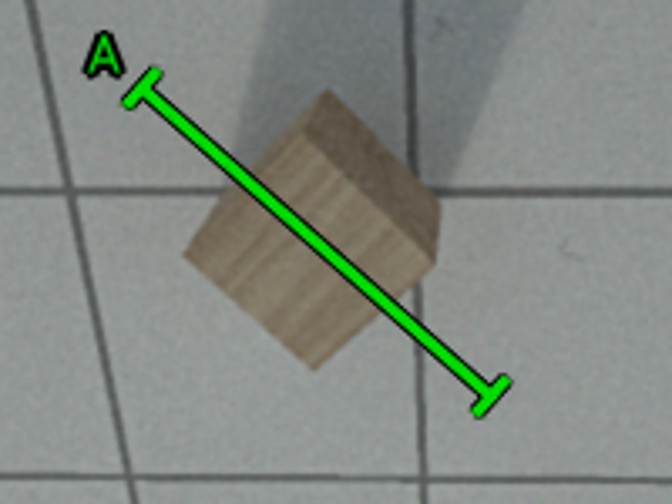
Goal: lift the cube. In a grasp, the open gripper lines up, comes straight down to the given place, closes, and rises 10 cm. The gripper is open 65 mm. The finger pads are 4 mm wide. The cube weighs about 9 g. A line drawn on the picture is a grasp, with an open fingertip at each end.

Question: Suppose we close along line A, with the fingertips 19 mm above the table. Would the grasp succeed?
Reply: Yes
